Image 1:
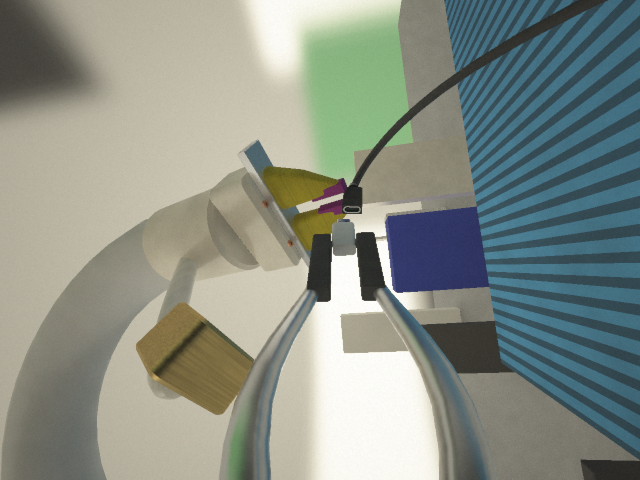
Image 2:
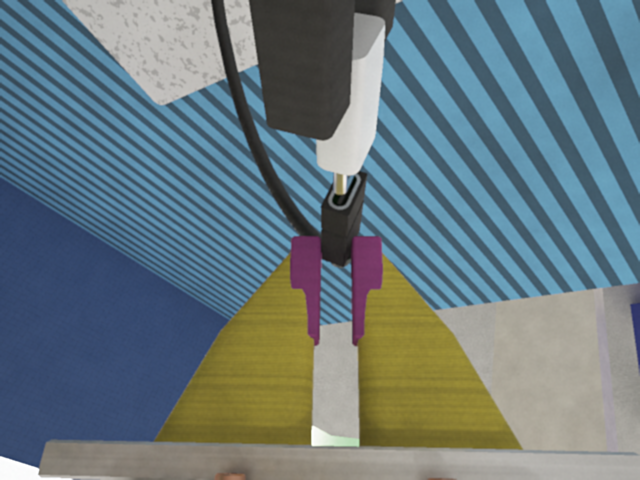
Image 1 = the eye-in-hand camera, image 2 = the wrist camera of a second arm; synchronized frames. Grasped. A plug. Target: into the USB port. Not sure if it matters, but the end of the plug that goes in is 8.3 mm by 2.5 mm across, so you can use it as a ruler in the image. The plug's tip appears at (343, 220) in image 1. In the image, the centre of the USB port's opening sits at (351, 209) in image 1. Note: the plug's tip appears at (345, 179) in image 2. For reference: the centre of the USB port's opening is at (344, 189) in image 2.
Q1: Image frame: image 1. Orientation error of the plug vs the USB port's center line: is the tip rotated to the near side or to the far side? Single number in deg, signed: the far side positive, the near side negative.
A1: 3
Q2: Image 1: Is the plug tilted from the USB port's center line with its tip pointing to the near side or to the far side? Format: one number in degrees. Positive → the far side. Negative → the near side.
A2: 3
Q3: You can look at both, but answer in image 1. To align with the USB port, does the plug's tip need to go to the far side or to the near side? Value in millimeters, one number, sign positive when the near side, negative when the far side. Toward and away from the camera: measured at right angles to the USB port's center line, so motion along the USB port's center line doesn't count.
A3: 1.9
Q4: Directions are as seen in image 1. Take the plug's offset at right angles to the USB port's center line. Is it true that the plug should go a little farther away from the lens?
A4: No
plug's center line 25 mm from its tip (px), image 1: (344, 247)
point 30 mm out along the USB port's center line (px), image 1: (349, 241)
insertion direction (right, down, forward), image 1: [0.12, -0.62, 0.78]
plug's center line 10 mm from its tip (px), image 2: (347, 136)
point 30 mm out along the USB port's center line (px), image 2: (353, 66)
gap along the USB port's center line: 9.6 mm
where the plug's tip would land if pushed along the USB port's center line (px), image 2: (343, 209)
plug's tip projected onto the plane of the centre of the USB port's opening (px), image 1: (344, 211)
